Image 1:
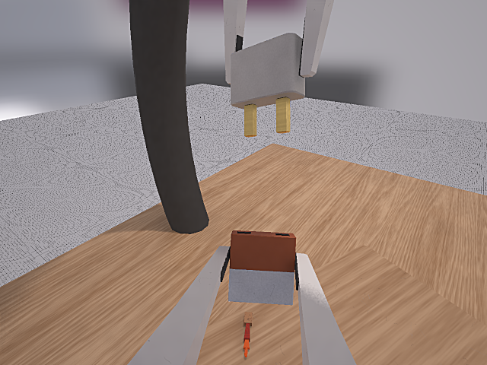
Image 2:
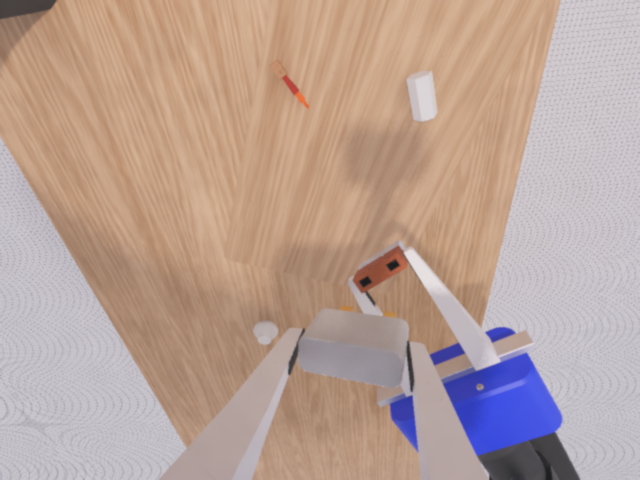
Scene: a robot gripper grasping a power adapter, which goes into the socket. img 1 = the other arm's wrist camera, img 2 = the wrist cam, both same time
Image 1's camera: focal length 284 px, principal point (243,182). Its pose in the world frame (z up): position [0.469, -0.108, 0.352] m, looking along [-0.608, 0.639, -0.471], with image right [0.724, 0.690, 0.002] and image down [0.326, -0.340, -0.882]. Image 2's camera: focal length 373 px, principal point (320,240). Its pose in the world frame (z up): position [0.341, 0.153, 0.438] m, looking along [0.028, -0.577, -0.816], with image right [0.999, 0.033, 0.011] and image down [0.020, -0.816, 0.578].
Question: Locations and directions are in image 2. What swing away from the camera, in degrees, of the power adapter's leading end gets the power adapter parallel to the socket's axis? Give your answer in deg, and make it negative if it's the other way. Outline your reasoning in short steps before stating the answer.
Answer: If it were straight, the power adapter would be seen about 25° from end-on
It's seen about 27° from end-on
Its rear end leans 27 - 25 = 2° away from the camera, so its leading end points towards the camera
So: 2
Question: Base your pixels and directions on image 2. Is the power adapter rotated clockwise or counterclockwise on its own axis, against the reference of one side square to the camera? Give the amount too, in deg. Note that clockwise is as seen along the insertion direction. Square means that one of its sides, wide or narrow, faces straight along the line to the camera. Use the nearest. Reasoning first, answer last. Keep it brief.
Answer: Across its leading end, its midline runs from (342,308) to (396,315)
Square to the camera, that would run from (343,301) to (394,323)
So it's rolled about 18° counterclockwise
So: 18° counterclockwise
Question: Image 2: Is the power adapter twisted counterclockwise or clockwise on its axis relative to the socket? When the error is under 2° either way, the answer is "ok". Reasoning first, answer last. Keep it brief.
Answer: Across its leading end, its midline runs from (342,308) to (396,315)
Matched to the socket, that would run from (347,323) to (391,299)
So it's rolled about 37° clockwise
So: Clockwise
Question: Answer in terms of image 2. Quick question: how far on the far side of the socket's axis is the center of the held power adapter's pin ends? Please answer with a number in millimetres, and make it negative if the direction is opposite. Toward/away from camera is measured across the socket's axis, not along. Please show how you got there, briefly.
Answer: Image 2: leading end at (368,312), socket at (378,273)
Image 1: leading end at (266,134), socket at (263,233)
Let g be the gap along the axis, d the offset away from image 2's camera, and s the offset to the right in image 2
s ≈ 1.5 mm
In image 2 it looks 20.6 mm out along the axis: 0.32 g + 0.95 d - 0.01 s = 20.6
In image 1 it looks 54.6 mm out along the axis: 0.98 g - 0.13 d - 0.15 s = 54.6
Solving: g = 56.3 mm, d = 2.7 mm
So: 2.7
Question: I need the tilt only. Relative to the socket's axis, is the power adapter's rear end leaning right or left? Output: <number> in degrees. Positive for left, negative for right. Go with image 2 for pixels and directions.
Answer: 2
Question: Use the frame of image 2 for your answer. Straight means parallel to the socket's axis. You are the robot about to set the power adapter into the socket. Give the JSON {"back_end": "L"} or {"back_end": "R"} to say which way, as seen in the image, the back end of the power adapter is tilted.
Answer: {"back_end": "L"}
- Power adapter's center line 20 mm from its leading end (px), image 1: (266,98)
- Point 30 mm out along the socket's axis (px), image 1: (265,181)
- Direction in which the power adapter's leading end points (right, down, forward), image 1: [0.01, 1.00, 0.02]
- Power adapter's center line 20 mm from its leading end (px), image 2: (361,330)
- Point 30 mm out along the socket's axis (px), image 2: (373,289)
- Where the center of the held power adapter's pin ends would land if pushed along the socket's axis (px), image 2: (380,277)
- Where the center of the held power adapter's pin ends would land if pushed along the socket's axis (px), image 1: (261,234)
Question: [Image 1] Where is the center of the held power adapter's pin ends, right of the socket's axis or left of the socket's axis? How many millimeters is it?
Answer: 0.9 mm left
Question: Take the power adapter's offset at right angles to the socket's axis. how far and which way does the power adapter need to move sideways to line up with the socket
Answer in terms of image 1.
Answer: 0.9 mm right
